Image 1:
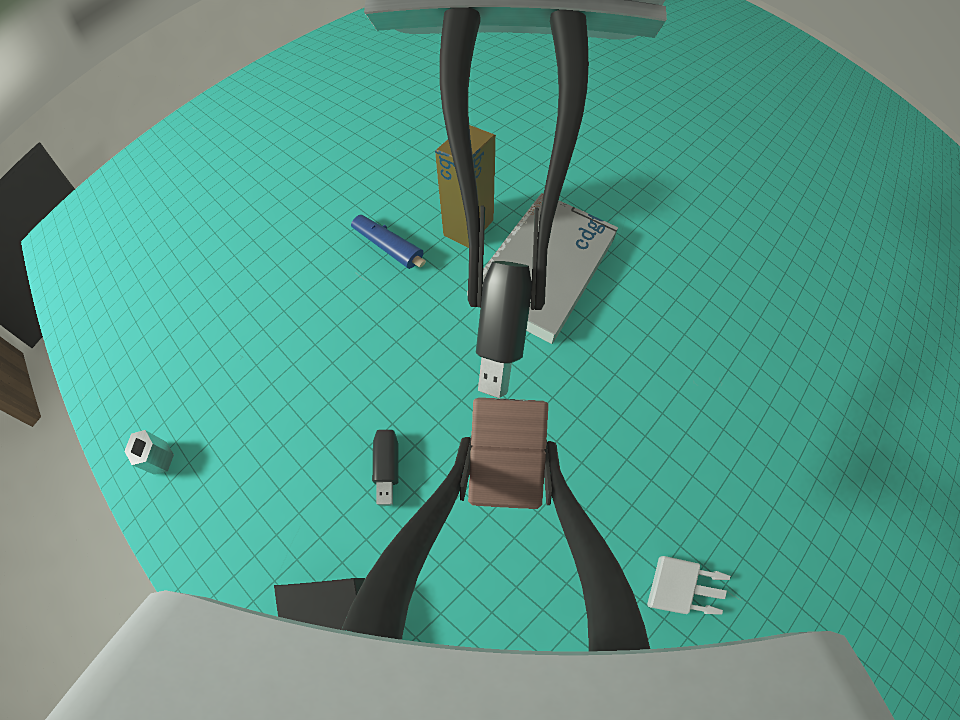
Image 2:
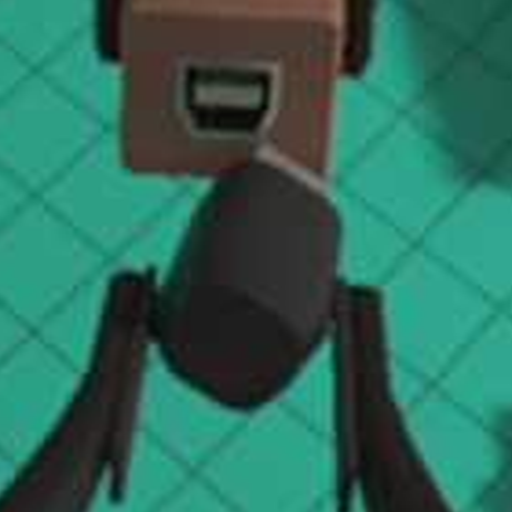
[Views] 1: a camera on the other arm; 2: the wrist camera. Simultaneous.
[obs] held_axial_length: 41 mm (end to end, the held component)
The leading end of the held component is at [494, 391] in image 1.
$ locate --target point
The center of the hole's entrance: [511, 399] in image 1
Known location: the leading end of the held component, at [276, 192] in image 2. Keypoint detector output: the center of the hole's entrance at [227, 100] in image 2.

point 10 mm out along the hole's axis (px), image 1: [512, 366]
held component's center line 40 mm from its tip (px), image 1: [510, 265]
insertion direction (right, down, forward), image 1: [-0.05, 1.00, -0.06]
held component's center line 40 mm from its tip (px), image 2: [231, 346]
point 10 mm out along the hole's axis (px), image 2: [222, 163]
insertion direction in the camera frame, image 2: [0.12, -0.52, 0.85]
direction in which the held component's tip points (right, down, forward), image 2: [0.19, -0.17, 0.97]
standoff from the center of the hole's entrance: 2 mm
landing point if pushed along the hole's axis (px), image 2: [276, 179]
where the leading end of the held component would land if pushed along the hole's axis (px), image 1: [494, 398]
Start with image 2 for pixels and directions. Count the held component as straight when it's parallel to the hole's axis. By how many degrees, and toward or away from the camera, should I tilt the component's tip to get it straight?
21 degrees, toward the camera.
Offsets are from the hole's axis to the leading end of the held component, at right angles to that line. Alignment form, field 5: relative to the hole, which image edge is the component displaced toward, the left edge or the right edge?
Right edge
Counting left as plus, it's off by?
-5 mm
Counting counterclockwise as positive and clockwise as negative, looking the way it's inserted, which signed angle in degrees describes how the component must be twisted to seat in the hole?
29°
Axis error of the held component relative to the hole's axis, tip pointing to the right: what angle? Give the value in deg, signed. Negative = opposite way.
5
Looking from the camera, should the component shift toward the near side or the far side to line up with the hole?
Near side
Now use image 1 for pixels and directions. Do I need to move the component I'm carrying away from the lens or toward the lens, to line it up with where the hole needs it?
I need to move it toward the lens.
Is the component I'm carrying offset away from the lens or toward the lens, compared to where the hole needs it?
It's offset away from the lens.
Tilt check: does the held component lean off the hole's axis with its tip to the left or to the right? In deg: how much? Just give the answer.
left, 4°
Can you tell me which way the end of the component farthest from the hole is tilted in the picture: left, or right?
Right
